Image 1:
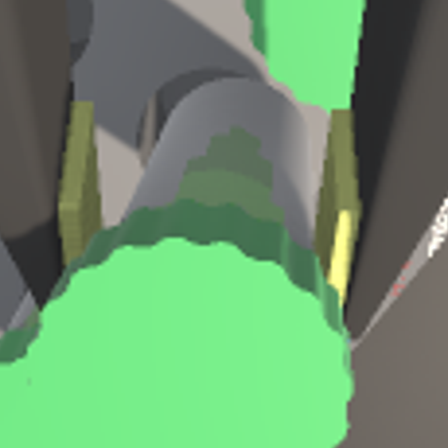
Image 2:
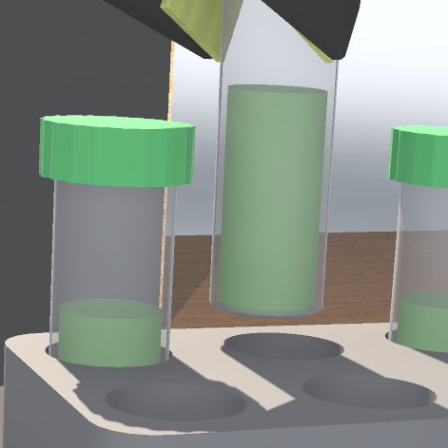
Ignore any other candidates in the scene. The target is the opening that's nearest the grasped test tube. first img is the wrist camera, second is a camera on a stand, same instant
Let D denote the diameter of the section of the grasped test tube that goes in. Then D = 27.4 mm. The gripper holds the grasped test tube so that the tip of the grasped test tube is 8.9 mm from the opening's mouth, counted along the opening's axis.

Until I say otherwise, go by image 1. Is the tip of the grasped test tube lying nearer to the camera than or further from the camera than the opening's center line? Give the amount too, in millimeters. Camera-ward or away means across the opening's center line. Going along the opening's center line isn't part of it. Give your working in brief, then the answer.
Image 1: tip at [236, 150], opening at [212, 143]
Image 2: tip at [265, 307], opening at [284, 345]
Let g be the gap along the axis, d the offset away from image 1's camera, and s the offset to the right in image 1
s ≈ 4.6 mm
In image 1 it looks 0.2 mm out along the axis: 0.29 g + 0.96 d - 0.03 s = 0.2
In image 2 it looks 9.0 mm out along the axis: 0.98 g + 0.16 d + 0.14 s = 9.0
Solving: g = 8.9 mm, d = -2.3 mm
Answer: Nearer, 2.3 mm

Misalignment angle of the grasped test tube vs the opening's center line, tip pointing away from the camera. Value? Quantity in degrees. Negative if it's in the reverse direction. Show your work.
If it were straight, the grasped test tube would be seen about 17° from end-on
It's seen about 16° from end-on
Its back end leans 17 - 16 = 1° nearer to the camera, so its tip points further from the camera
Answer: +1

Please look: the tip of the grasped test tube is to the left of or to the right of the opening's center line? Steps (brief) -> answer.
Tip at [236, 150], opening at [212, 143]
Gap along the axis ≈ 8.9 mm
Pushed straight in, it lands at [238, 136]
Its miss has a component of 24.1 px to the right
Scale that way ≈ 5.26 px/mm
Offset = 24.1 / 5.26 = 4.6 mm
Answer: Right

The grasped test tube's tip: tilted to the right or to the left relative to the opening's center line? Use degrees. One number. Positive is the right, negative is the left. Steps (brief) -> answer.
Tip at [236, 150]
50 mm back along its center line: [217, 244]
If it were straight, that would be at [220, 253]
The difference has a component of 4.4 px to the left
At about 7.08 px/mm, that's 4.4 / 7.08 = 0.6 mm
Its back end leans asin(0.6 / 50) = 1° that way, so its tip points to the right
Answer: +1

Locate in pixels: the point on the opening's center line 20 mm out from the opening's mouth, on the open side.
[205, 176]

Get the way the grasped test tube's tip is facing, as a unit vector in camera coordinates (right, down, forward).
[0.07, -0.35, 0.93]

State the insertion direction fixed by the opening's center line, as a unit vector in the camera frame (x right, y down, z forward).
[0.06, -0.37, 0.93]

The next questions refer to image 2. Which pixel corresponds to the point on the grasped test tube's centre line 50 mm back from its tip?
[277, 98]

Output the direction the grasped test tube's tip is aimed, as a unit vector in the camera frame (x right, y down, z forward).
[-0.05, 0.97, 0.24]

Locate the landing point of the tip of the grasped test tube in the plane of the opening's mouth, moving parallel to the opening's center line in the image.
[263, 343]

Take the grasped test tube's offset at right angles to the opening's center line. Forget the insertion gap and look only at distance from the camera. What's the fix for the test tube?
Move it toward the camera.
